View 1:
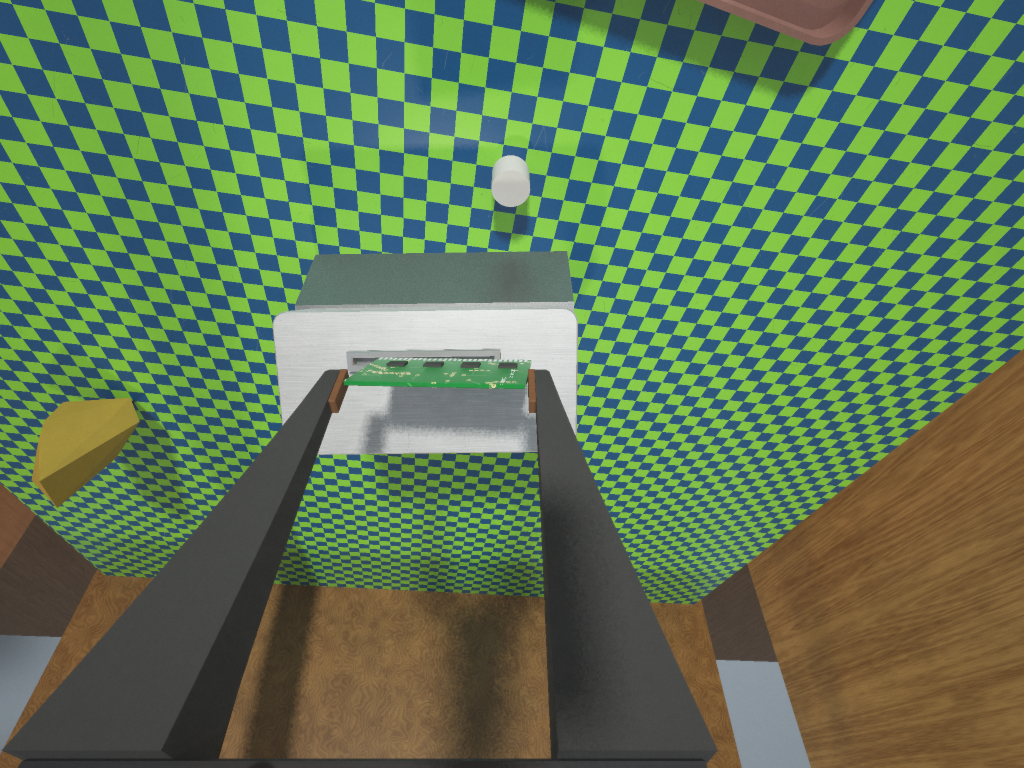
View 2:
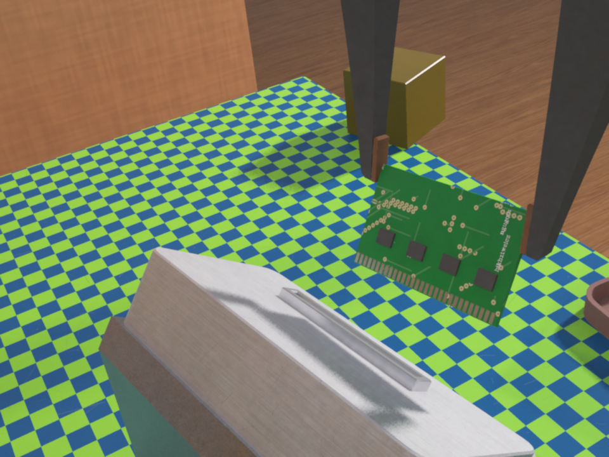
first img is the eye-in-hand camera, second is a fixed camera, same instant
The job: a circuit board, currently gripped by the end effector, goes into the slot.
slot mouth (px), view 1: [423, 360]
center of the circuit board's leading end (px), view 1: [454, 360]
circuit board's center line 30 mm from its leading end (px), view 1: [437, 379]
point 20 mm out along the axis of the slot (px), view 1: [415, 367]
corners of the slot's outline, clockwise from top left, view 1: [352, 358], [493, 356], [493, 363], [353, 365]
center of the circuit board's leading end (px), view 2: [419, 292]
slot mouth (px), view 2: [351, 330]
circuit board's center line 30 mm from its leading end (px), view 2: [447, 206]
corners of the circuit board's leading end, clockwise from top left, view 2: [355, 262], [358, 263], [495, 326], [492, 326]
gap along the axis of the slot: 23 mm
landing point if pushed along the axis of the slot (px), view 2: [391, 354]
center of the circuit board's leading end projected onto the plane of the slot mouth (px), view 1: [460, 353]
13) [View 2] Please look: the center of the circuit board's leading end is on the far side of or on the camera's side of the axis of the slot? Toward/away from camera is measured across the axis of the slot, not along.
camera's side
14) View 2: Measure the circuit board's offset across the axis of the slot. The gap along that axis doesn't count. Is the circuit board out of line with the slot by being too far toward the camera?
Yes
